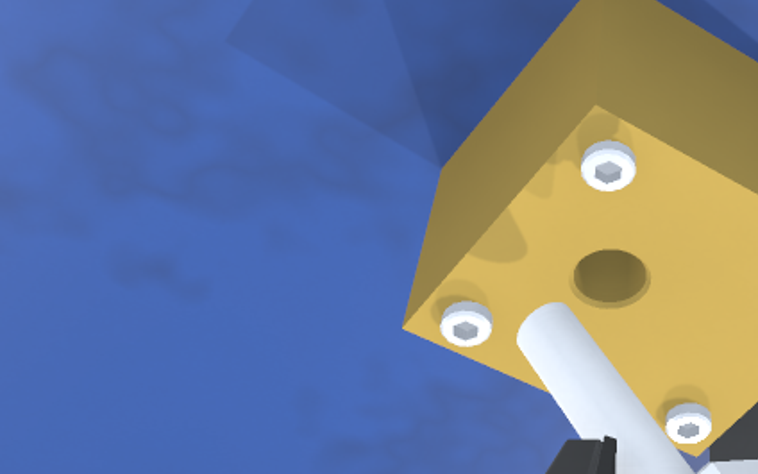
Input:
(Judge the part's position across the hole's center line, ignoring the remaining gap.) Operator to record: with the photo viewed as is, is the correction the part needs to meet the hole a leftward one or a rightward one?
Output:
Rightward
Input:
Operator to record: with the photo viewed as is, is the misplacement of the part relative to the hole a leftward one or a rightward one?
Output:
Leftward
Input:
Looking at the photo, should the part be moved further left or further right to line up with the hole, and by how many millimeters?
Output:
Further right, 6.9 mm
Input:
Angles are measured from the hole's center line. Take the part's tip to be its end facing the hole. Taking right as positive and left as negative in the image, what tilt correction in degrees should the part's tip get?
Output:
32°
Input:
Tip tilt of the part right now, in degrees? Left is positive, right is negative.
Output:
+32°
